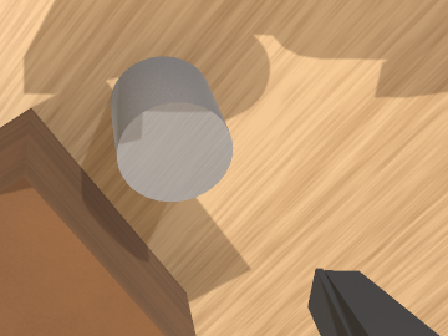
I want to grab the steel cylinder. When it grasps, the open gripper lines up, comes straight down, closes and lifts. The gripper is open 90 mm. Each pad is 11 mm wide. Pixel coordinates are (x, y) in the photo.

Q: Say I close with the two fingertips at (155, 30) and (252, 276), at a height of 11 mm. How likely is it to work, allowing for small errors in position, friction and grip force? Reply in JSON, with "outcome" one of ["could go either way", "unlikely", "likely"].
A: {"outcome": "likely"}
